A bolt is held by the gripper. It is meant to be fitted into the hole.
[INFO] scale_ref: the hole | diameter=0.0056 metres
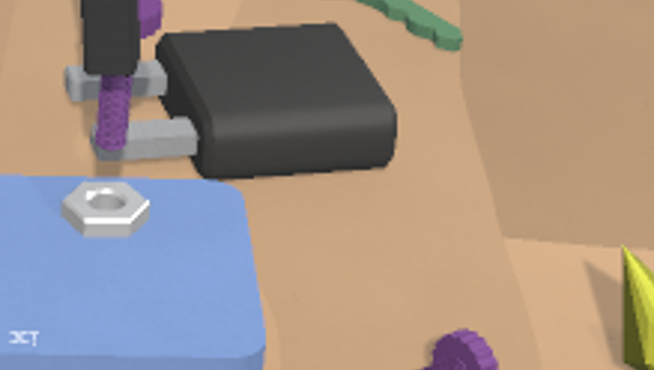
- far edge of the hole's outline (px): (106, 191)

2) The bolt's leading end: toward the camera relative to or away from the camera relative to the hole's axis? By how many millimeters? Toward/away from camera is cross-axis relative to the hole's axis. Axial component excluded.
0.8 mm away
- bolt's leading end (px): (110, 142)
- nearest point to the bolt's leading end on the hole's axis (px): (109, 145)
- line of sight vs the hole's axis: 59°
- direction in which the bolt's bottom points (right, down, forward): [-0.07, 0.81, 0.58]
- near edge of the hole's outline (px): (105, 209)

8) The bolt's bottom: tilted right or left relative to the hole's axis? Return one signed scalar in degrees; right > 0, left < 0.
-2
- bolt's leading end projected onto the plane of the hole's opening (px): (107, 197)
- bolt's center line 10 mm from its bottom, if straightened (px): (114, 85)
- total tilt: 3°
